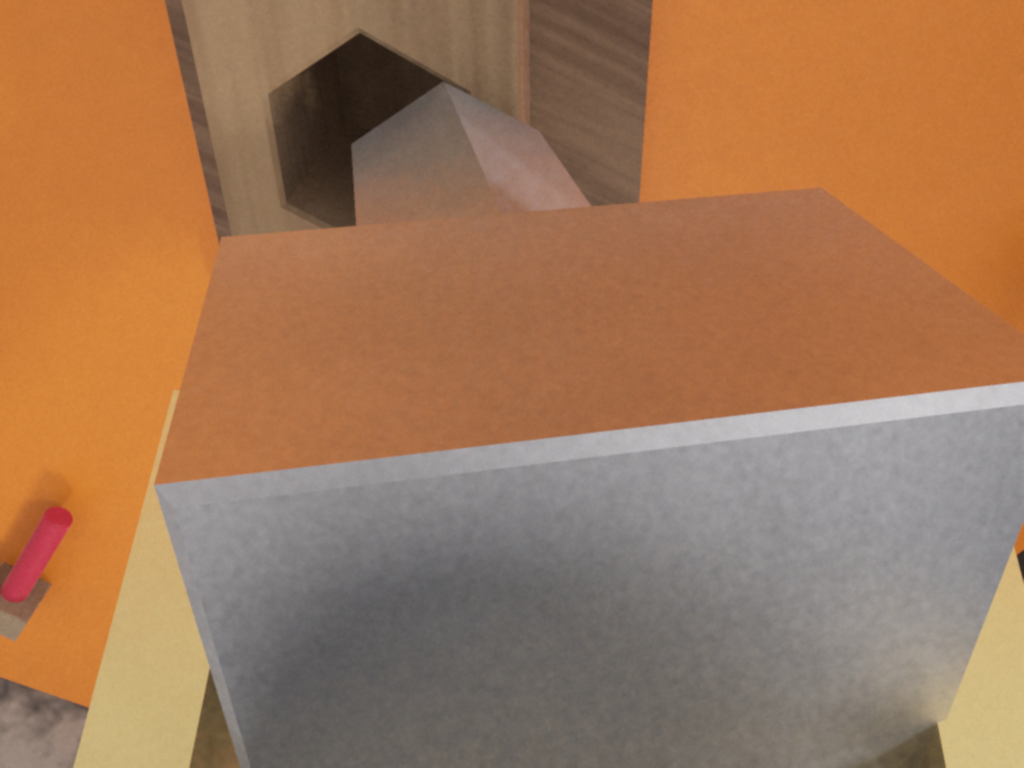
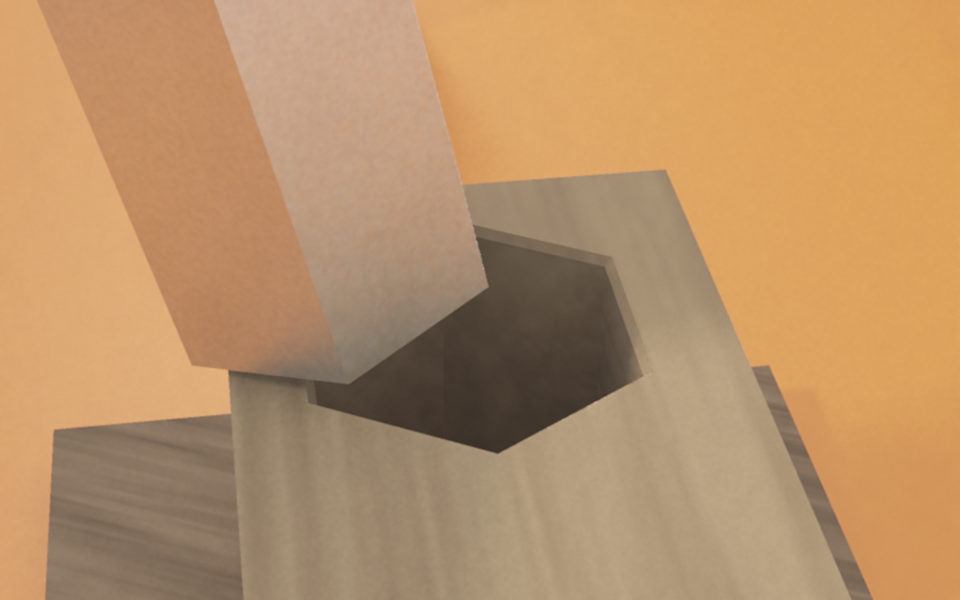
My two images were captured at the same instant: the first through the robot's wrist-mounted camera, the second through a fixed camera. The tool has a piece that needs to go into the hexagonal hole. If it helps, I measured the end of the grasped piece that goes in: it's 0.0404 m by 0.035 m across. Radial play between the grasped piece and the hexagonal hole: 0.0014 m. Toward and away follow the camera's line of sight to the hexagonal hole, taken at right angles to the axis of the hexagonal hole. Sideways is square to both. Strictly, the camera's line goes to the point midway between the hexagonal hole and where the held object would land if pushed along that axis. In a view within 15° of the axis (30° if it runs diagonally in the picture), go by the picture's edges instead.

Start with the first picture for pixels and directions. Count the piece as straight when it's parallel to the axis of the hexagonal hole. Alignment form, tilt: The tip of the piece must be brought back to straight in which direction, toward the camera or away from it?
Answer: The tip must be brought back 7° toward the camera.
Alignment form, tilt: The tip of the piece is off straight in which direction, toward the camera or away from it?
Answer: The tip is off straight by 7° away from the camera.
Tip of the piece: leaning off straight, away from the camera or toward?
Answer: Away
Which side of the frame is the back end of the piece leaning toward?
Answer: Right
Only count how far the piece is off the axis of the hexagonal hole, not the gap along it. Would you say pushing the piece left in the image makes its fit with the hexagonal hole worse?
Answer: No
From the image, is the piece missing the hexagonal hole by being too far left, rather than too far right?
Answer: No
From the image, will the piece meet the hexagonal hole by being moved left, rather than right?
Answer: Yes
